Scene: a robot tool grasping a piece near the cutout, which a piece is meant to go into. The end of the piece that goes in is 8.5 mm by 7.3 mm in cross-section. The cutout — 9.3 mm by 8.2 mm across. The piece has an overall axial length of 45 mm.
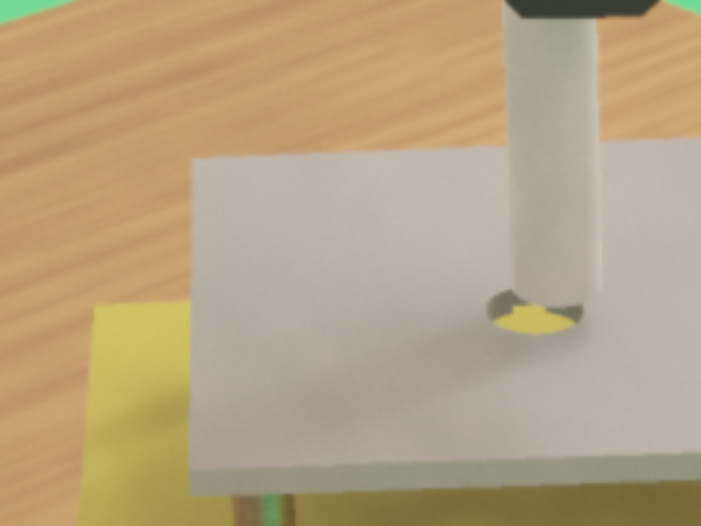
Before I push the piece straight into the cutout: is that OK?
Not yet. Tilt the piece's tail end 2° to the right, pivoting on its bottom. Roll it 2° anticlockwise, as seen from its tail end. Move the piece 1.8 mm to the left and 1.9 mm further from the camera. Then guide it straight in.

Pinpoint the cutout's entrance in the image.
(534, 309)

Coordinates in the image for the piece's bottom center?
(556, 285)

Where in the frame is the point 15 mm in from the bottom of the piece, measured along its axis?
(552, 121)

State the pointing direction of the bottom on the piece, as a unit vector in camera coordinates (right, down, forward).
[0.10, 0.90, 0.43]

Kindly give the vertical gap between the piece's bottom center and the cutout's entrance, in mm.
3.4

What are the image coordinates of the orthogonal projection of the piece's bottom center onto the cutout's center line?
(534, 274)

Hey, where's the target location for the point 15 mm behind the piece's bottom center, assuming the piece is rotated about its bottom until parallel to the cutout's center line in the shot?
(559, 121)

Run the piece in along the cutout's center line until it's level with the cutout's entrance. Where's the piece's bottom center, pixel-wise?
(556, 321)

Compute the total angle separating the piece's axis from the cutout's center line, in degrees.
2
